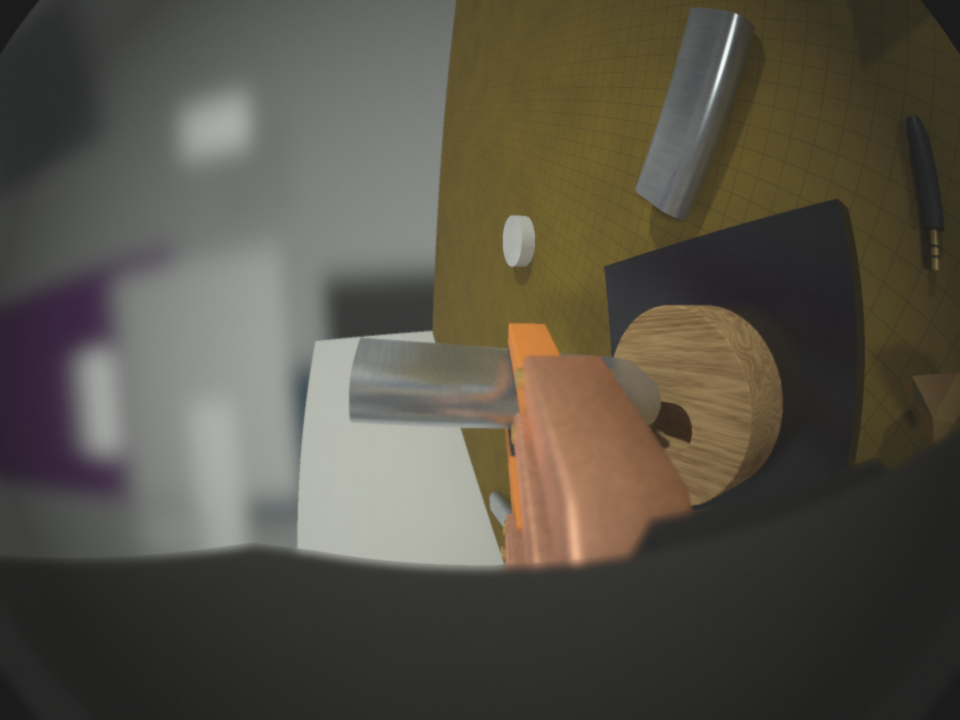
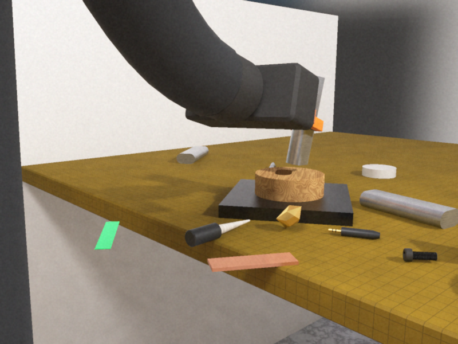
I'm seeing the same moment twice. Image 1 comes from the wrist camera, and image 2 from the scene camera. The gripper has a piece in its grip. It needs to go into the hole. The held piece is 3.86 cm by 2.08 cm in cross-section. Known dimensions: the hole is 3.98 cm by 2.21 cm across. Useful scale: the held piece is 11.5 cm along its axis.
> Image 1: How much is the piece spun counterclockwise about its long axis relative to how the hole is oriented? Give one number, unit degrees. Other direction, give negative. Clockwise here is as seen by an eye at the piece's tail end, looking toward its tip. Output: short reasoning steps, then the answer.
Across its tip, its midline runs from (626, 410) to (642, 370)
Matched to the hole, that would run from (631, 414) to (636, 367)
So it's rolled about 25° clockwise
Answer: -25

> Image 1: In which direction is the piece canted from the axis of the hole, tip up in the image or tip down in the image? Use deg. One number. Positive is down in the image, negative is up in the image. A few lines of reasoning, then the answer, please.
Tip at (634, 391)
50 mm back along its center line: (531, 387)
If it were straight, that would be at (533, 407)
The difference has a component of 20.5 px up in the image
At about 2.6 px/mm, that's 20.5 / 2.6 = 7.9 mm
Its tail end leans asin(7.9 / 50) = 9° that way, so its tip points down in the image
Answer: 9

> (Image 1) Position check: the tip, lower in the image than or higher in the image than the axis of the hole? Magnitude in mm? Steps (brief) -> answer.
Tip at (634, 391), hole at (660, 424)
Gap along the axis ≈ 11.9 mm
Pushed straight in, it lands at (652, 387)
Its miss has a component of 37.9 px up in the image
Scale that way ≈ 2.16 px/mm
Offset = 37.9 / 2.16 = 17.5 mm
Answer: 17.5 mm higher
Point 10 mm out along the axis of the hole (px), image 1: (644, 428)
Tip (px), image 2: (296, 163)
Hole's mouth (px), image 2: (283, 172)
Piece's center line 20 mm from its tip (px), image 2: (299, 148)
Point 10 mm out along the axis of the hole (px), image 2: (283, 164)
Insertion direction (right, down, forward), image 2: [0.00, 0.98, 0.19]
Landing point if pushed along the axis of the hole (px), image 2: (296, 172)

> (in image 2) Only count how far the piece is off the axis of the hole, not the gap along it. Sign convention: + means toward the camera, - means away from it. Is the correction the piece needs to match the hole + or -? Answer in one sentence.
The correction is +.

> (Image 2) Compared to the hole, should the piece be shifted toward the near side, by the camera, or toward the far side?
Toward the near side, 4.2 mm.
